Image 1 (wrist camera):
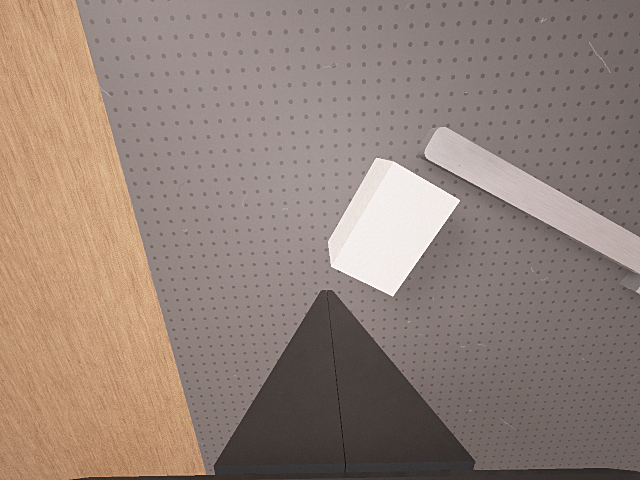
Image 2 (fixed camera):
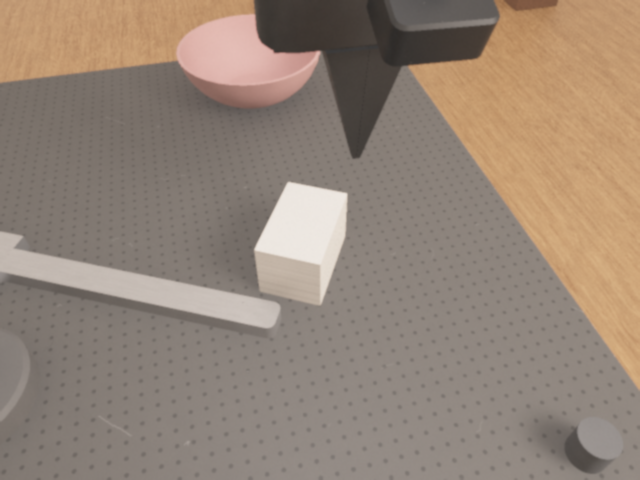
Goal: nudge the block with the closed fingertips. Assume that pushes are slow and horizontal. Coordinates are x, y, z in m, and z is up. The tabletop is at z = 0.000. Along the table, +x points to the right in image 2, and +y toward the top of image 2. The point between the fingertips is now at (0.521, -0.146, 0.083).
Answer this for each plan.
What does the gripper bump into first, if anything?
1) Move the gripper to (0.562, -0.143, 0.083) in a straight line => Nothing
